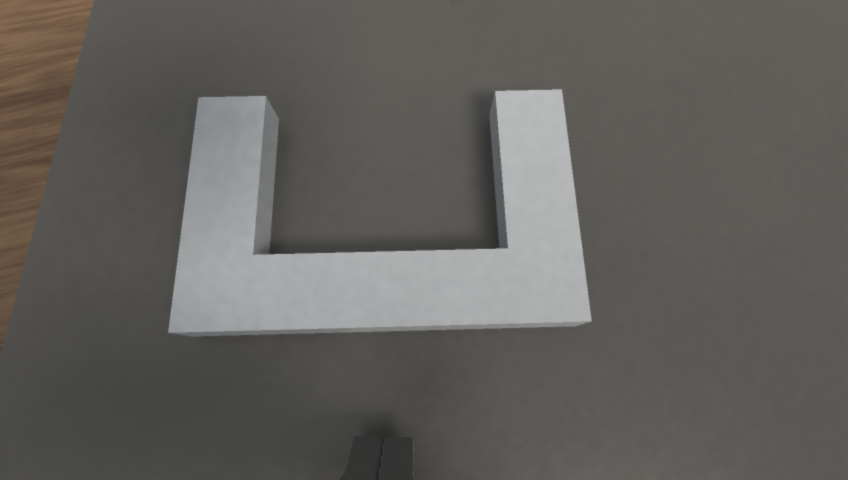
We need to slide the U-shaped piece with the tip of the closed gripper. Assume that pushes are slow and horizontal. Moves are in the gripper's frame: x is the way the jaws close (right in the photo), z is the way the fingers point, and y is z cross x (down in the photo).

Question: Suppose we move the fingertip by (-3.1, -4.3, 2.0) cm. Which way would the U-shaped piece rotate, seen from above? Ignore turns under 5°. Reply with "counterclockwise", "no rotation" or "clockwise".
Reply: clockwise
